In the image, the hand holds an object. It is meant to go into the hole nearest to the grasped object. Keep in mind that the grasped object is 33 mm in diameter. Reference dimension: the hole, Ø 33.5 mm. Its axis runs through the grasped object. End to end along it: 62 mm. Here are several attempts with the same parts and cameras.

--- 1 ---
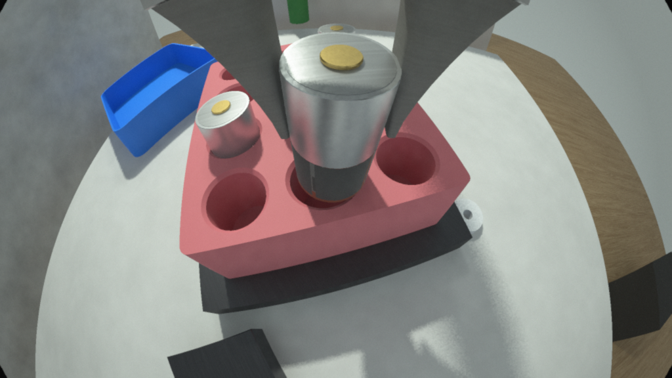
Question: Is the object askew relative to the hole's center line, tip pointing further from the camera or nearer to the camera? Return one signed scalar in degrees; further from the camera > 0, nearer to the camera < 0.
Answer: 8
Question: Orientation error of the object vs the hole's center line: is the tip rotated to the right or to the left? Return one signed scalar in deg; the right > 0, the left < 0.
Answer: -3

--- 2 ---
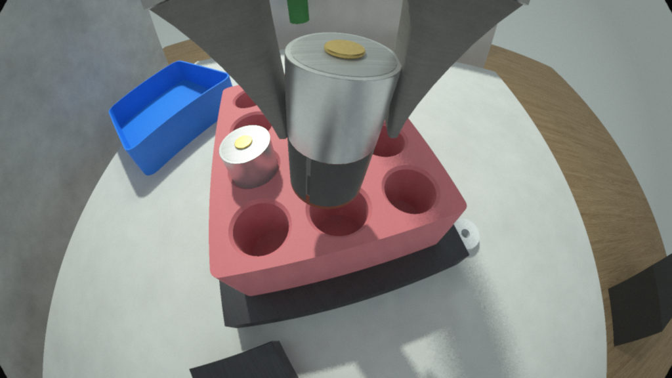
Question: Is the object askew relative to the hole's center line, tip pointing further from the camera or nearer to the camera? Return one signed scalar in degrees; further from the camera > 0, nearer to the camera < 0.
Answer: 2
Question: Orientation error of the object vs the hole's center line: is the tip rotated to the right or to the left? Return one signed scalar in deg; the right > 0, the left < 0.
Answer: -7
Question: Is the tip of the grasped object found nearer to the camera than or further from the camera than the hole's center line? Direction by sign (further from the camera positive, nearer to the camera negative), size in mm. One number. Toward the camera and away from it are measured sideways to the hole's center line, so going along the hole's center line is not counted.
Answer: -0.3

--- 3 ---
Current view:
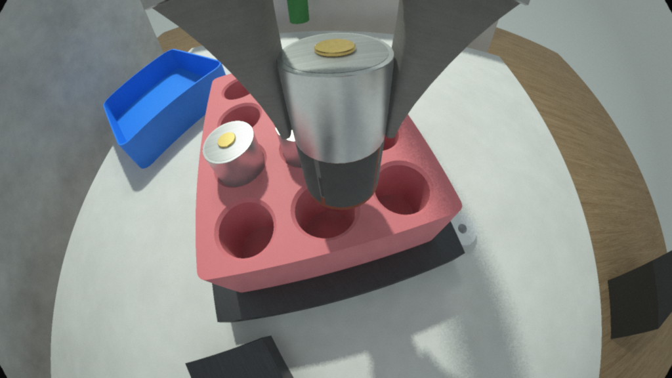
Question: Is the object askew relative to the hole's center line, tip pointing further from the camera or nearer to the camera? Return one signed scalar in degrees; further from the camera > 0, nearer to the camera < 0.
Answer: -4
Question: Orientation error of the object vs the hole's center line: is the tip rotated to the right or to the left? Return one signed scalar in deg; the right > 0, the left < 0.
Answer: 1
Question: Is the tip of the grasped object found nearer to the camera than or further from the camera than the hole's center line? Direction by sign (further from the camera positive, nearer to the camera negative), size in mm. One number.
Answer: 3.0
